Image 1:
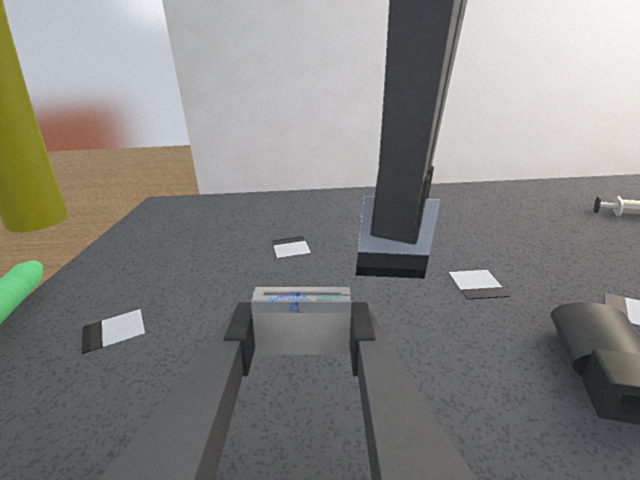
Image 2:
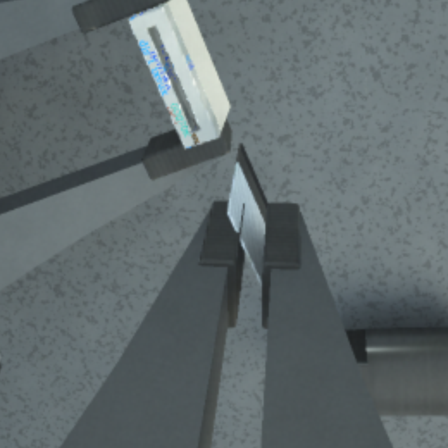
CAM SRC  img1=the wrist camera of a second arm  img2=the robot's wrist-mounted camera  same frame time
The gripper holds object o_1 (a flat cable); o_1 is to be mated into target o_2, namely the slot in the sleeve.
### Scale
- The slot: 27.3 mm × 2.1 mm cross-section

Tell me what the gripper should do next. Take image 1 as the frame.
Tilt the flat cable's tail end 3 degrees to the left, pivoting on its leading end. Move the flat cable 31.5 mm to the left and 12.3 mm toward the viewer. Then slide it straight in.
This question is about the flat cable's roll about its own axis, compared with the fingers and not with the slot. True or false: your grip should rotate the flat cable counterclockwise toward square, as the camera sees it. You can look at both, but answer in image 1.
False
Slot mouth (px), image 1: x=301, y=293
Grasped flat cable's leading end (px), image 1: x=389, y=276
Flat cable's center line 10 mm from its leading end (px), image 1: x=393, y=253
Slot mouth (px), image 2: x=174, y=80
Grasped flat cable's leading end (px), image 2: x=260, y=188
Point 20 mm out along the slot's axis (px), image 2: x=154, y=109
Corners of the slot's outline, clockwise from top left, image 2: x=146, y=29, x=155, y=25, x=200, y=130, x=192, y=132
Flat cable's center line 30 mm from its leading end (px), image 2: x=252, y=261
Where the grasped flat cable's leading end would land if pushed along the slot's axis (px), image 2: x=260, y=186
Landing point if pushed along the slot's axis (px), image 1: x=389, y=278
